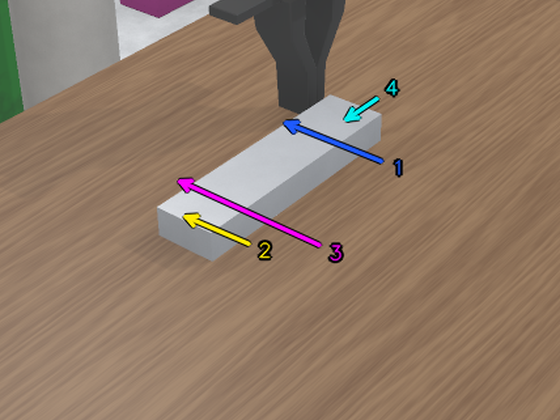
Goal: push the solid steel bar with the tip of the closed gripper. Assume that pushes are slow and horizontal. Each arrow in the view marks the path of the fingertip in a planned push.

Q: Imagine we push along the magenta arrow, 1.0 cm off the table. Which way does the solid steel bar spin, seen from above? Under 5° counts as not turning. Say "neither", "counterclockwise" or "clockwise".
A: clockwise
